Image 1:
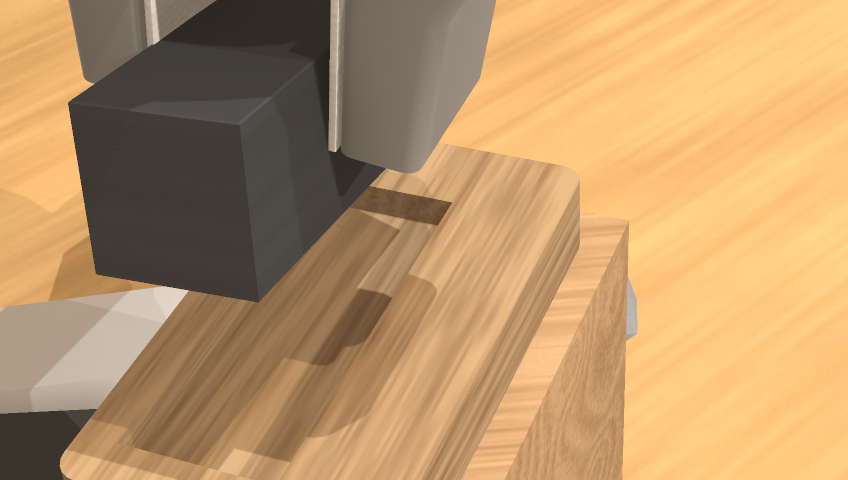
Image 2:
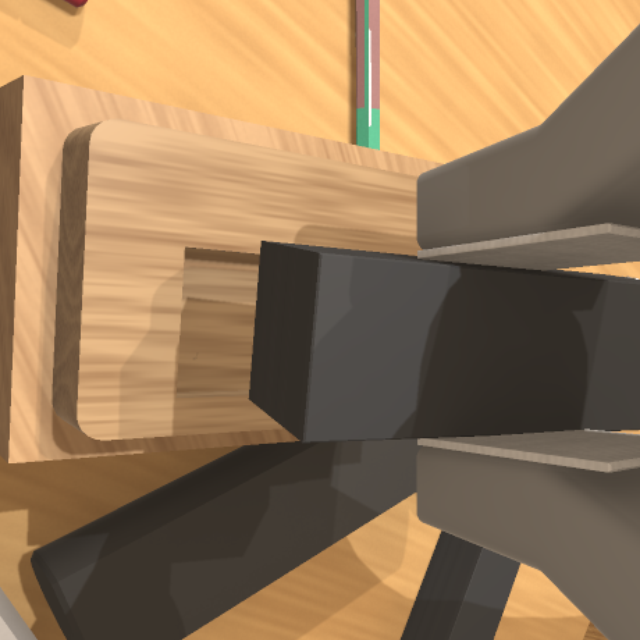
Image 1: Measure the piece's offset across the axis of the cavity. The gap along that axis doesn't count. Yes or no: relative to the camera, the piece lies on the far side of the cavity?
No
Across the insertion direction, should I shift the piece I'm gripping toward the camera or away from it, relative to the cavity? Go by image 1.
I should shift it away from the camera.
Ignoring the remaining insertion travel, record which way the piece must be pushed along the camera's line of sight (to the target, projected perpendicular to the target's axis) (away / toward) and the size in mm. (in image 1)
Away, 2.0 mm
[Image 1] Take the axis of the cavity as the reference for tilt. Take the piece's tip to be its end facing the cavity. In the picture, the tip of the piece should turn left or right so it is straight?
right
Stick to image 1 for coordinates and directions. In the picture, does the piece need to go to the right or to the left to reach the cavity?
It needs to go to the left.
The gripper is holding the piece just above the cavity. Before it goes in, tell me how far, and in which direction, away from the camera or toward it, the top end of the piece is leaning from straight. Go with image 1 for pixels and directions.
10.5 degrees, away from the camera
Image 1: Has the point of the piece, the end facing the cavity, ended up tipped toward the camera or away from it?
Toward the camera
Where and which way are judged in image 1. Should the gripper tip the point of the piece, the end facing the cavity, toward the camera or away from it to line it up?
Away from it
